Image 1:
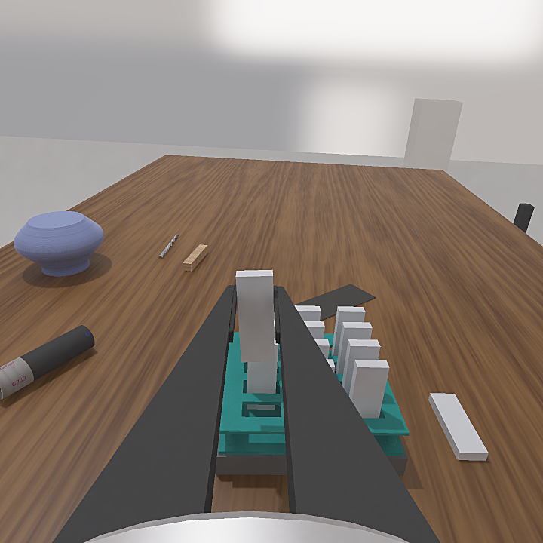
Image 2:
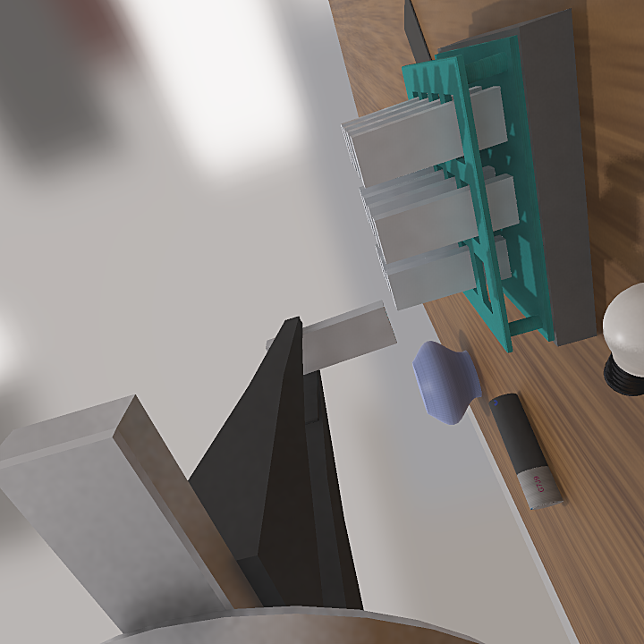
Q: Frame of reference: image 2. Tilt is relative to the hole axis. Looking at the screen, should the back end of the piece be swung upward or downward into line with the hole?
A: upward

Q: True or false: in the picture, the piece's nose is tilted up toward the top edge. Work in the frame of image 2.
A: True

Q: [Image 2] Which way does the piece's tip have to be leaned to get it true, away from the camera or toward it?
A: Away

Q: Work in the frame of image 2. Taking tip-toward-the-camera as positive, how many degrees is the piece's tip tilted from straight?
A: 2 degrees

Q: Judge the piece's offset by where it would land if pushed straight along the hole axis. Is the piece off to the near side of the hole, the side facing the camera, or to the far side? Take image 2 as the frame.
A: near

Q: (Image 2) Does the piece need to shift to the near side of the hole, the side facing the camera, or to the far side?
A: far

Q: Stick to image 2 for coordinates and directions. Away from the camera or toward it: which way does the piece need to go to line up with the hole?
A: away

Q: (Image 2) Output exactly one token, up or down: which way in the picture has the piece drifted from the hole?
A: down
